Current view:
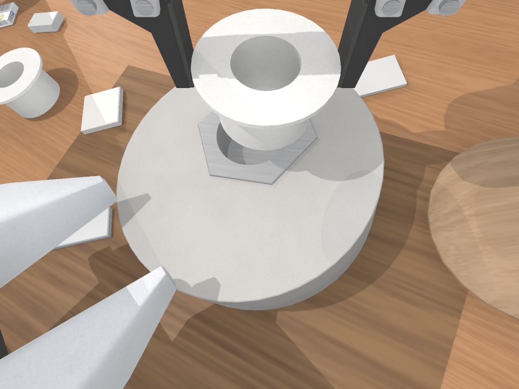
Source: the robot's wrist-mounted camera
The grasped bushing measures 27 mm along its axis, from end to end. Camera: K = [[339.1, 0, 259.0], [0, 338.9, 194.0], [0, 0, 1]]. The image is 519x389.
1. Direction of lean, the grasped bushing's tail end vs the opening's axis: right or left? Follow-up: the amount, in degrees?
11.3° right
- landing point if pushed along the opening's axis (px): (273, 138)

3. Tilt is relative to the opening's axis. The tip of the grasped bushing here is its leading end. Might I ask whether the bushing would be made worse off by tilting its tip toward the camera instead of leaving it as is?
No

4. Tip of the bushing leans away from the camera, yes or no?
Yes
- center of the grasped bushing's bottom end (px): (264, 110)

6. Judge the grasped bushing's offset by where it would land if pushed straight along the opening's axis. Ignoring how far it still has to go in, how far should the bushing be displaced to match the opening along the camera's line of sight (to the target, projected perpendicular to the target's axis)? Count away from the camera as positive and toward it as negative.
+9 mm

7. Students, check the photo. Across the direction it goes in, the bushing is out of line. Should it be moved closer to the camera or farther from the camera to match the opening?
Farther
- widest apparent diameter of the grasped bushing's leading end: 91 px
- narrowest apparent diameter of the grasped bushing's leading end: 75 px

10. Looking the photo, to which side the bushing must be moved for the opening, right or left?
Left

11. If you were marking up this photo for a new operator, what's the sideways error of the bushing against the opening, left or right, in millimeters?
Right, 7 mm
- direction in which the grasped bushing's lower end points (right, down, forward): [0.00, 0.38, 0.92]
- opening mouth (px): (254, 130)
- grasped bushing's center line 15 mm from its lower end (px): (265, 86)
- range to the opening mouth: 16.9 cm
